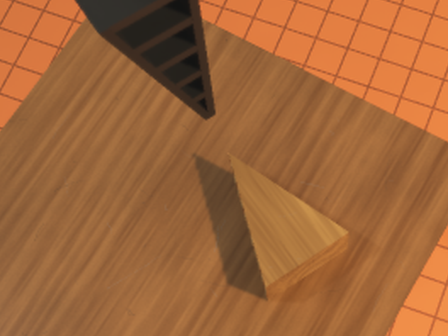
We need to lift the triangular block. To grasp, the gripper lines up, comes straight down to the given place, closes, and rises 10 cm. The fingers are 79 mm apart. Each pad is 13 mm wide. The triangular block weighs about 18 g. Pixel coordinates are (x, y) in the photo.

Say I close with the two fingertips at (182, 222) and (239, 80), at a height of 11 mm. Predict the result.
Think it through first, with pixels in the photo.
Way in: clear.
Between the pads: nothing. They close 5 mm to the side of it.
Answer: The fingers miss it, and close on air.
